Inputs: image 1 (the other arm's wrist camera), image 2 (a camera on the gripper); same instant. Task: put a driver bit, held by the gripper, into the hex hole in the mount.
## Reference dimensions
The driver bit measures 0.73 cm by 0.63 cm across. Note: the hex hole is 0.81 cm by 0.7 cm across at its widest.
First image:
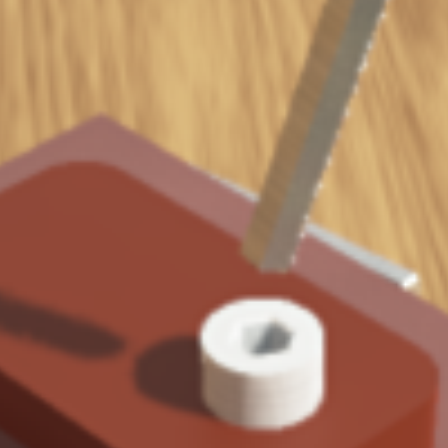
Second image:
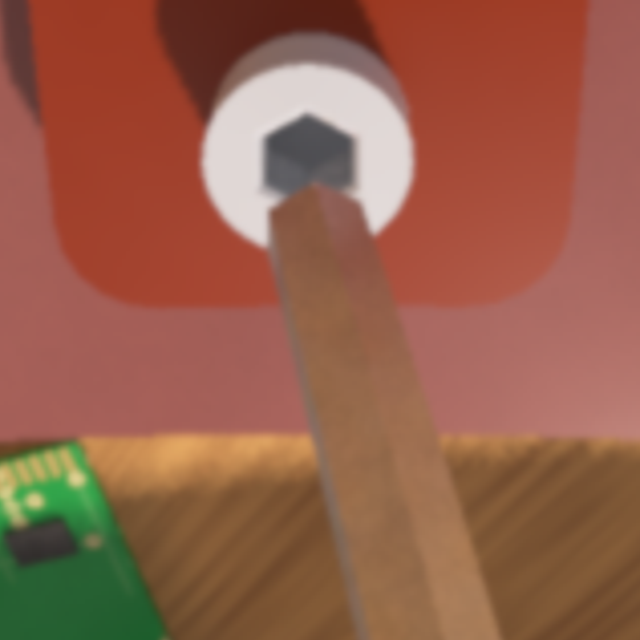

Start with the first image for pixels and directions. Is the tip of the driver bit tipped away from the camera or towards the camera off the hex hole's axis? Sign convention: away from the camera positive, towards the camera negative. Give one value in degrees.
+2.0

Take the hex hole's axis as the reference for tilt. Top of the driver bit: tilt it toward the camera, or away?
Away

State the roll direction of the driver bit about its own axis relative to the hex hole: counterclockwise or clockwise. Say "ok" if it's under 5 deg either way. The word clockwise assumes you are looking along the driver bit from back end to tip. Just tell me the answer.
ok

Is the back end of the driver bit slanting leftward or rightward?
It slants rightward.

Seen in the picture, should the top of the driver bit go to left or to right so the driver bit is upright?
left
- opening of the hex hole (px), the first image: (262, 335)
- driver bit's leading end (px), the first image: (266, 257)
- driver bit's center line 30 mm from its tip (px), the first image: (341, 43)
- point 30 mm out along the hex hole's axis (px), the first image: (261, 124)
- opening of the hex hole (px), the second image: (307, 162)
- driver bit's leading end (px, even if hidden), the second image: (313, 222)
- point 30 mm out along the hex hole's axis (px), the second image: (294, 350)
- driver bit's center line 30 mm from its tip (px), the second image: (405, 556)
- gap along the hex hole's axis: 11.6 mm
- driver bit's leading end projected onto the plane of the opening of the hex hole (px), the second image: (316, 162)
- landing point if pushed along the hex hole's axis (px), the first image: (266, 333)
